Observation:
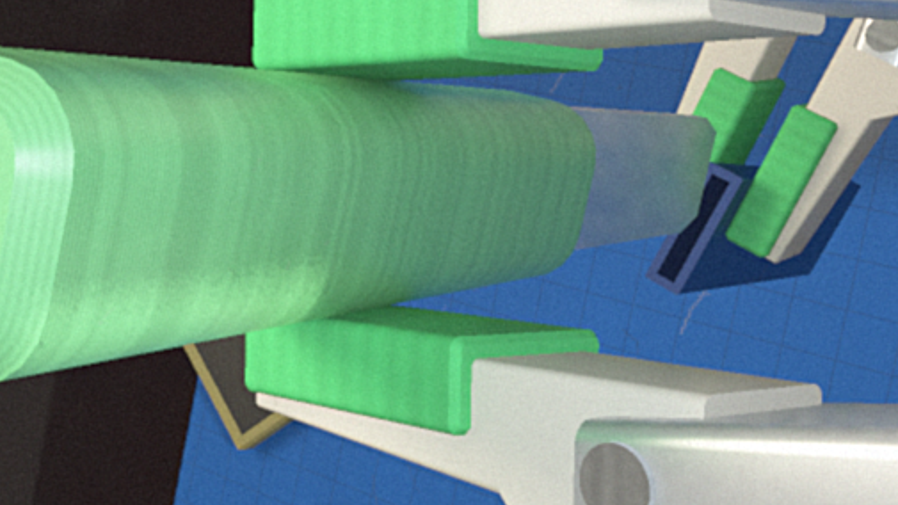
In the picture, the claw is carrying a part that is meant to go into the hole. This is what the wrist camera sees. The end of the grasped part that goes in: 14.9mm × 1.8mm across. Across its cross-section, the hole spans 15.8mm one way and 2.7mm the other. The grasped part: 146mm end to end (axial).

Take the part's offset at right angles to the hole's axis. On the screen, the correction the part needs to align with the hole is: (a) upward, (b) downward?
(b) downward
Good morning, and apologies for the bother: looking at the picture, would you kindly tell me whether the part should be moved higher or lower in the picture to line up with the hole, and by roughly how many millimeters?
Lower, by 7.4 mm
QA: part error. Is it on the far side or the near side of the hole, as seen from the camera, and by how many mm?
Near side, 3.9 mm
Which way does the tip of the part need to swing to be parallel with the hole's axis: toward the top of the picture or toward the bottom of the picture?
Down
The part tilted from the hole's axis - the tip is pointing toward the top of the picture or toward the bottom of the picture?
Up
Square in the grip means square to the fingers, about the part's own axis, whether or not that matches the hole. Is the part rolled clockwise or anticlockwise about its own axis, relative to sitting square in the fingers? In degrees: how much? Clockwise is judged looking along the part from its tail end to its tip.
Clockwise, 13°
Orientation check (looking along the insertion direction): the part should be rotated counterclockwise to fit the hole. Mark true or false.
False
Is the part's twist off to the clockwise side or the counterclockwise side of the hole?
counterclockwise
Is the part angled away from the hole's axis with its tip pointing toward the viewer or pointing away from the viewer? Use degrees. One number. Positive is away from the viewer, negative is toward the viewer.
2
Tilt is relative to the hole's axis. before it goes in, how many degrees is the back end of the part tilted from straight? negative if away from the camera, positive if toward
+2°
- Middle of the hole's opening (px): (692, 228)
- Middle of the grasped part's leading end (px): (703, 173)
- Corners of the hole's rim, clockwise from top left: (712, 173), (730, 182), (673, 283), (656, 273)
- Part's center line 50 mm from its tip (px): (572, 179)
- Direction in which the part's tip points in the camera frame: [0.59, 0.02, 0.80]
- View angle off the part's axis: 14°
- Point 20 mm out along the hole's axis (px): (644, 230)
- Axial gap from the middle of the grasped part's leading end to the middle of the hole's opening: 8.5 mm
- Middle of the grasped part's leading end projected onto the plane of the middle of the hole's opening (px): (722, 174)
